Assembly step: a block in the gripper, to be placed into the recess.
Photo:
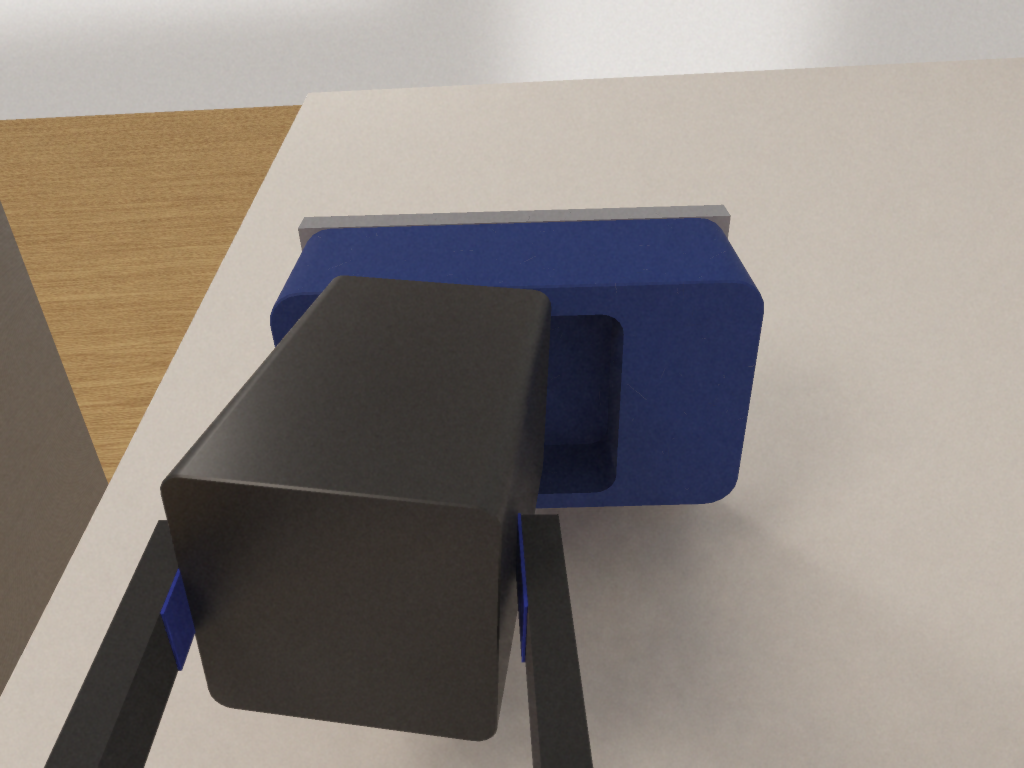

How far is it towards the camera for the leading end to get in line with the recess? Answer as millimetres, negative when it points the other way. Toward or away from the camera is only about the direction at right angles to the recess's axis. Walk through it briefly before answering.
Leading end at (440, 381), recess at (512, 412)
Gap along the axis ≈ 6.8 mm
Pushed straight in, it lands at (442, 367)
Its miss has a component of 41.2 px towards the camera
Scale that way ≈ 3.09 px/mm
Offset = 41.2 / 3.09 = 13.3 mm
=> -13.3

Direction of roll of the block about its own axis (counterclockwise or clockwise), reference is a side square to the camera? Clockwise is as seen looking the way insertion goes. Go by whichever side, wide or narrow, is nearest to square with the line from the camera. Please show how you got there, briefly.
Across its leading end, its midline runs from (337, 371) to (547, 390)
Square to the camera, that would run from (340, 338) to (538, 422)
So it's rolled about 21° counterclockwise
=> Counterclockwise

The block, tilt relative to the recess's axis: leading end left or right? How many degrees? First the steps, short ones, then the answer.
Leading end at (440, 381)
50 mm back along its center line: (390, 499)
If it were straight, that would be at (425, 509)
The difference has a component of 35.1 px left
At about 4.84 px/mm, that's 35.1 / 4.84 = 7.3 mm
Its back end leans asin(7.3 / 50) = 8° that way, so its leading end points right
=> Right, 8°

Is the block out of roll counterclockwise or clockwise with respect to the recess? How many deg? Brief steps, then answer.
Across its leading end, its midline runs from (337, 371) to (547, 390)
Matched to the recess, that would run from (337, 376) to (547, 386)
So it's rolled about 3° clockwise
=> Clockwise, 3°

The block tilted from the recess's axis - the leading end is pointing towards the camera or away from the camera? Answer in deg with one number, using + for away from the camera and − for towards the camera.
2

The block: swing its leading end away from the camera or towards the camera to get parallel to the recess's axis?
Towards
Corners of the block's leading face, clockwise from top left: (327, 273), (552, 290), (542, 478), (345, 458)
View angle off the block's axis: 32°
